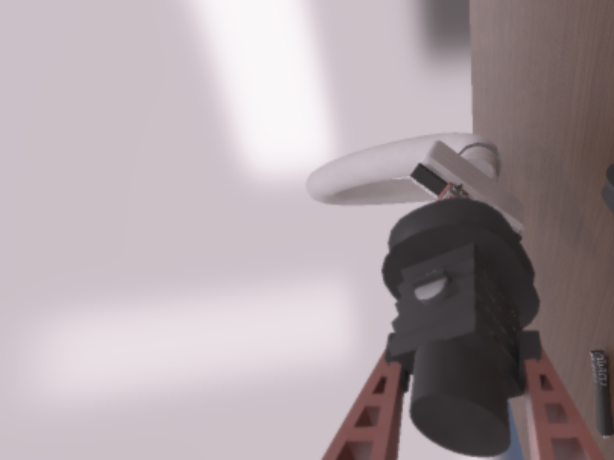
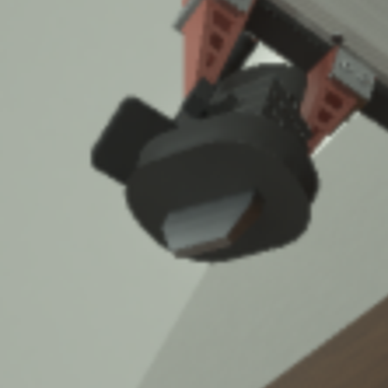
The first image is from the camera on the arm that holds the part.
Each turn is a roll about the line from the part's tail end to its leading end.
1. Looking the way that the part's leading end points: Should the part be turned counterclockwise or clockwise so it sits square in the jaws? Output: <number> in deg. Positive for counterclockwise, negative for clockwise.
-25

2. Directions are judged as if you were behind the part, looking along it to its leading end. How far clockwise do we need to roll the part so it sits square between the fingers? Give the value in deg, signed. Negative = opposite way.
25

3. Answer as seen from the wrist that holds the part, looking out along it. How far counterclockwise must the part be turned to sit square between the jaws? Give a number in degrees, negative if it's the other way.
-25

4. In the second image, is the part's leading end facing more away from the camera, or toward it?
Toward
